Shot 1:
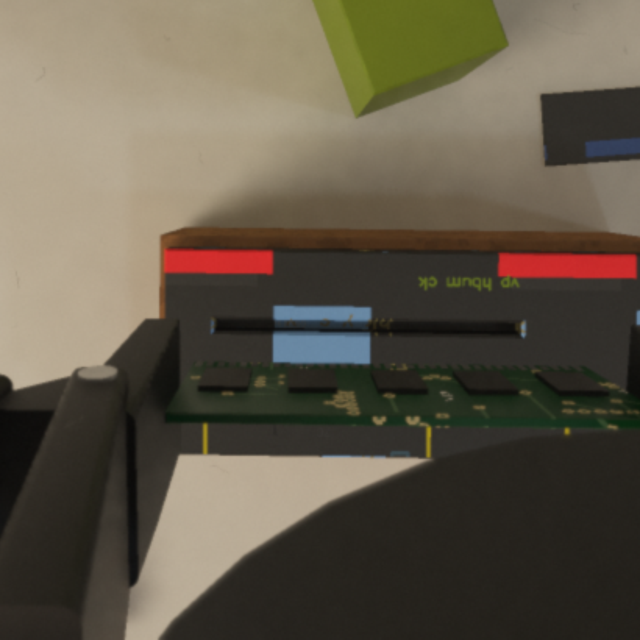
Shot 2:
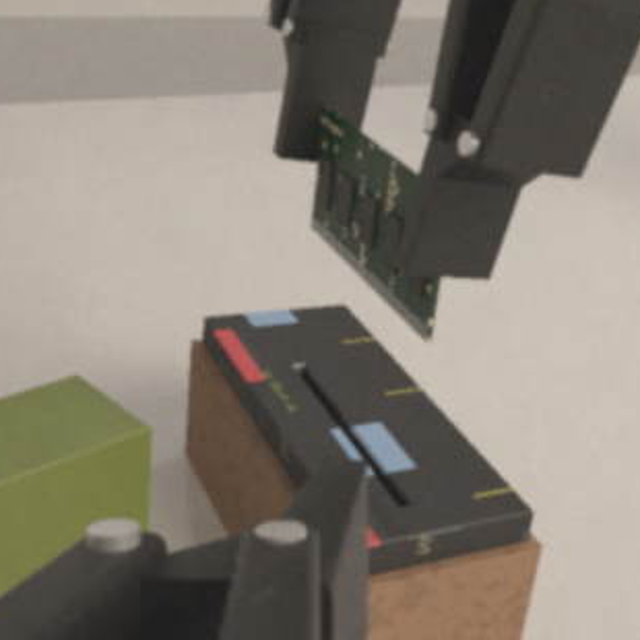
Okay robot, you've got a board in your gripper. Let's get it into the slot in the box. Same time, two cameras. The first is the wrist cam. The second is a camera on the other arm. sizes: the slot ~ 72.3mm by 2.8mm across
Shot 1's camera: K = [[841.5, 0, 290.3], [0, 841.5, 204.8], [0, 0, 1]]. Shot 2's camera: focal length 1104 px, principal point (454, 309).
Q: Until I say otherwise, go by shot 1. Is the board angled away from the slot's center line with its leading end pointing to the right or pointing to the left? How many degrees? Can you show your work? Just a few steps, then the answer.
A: Leading end at (389, 367)
30 mm back along its center line: (412, 411)
If it were straight, that would be at (410, 411)
The difference has a component of 1.9 px to the right
At about 6.83 px/mm, that's 1.9 / 6.83 = 0.3 mm
Its tail end leans asin(0.3 / 30) = 1° that way, so its leading end points to the left
=> 1° left
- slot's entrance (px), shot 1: (367, 327)
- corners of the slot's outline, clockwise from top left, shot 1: (215, 319), (520, 323), (520, 335), (215, 331)
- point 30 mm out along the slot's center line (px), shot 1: (379, 352)
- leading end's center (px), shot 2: (365, 280)
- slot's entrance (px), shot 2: (347, 428)
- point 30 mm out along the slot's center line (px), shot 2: (359, 331)
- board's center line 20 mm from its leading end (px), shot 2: (374, 207)
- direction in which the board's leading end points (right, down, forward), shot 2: [-0.14, 0.90, 0.41]
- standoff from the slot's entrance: 44.4 mm
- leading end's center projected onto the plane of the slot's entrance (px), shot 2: (346, 427)
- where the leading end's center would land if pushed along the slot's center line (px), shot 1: (369, 327)
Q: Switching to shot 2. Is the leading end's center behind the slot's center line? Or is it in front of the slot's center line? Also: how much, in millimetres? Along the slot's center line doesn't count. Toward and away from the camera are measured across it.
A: 0.5 mm behind
